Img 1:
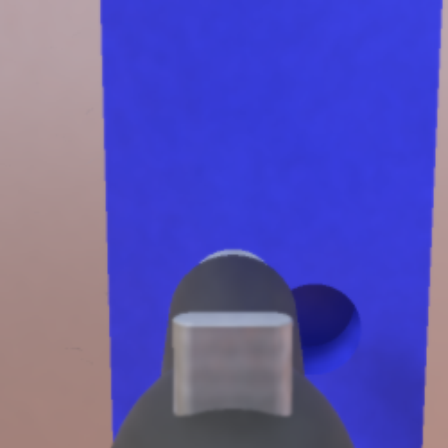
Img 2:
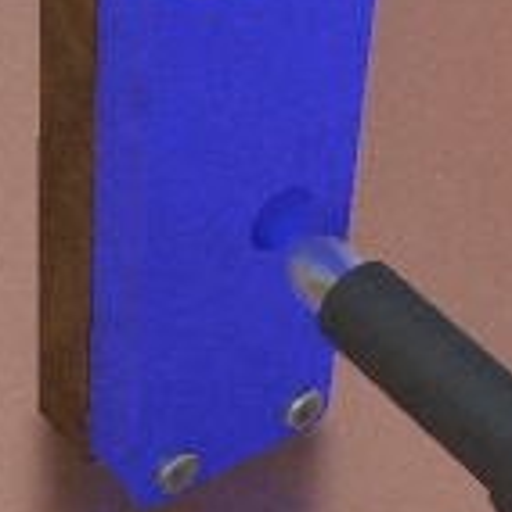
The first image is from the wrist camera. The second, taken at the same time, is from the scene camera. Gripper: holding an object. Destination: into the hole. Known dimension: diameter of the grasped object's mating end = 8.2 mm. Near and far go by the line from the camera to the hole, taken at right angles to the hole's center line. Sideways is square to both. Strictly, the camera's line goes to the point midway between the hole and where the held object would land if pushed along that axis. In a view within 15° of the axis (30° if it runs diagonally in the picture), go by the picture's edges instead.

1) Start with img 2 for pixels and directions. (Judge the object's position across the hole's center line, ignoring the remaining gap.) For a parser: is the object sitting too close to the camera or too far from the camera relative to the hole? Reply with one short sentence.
It is too close to the camera.
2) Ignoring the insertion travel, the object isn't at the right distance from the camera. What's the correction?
Move it farther from the camera.
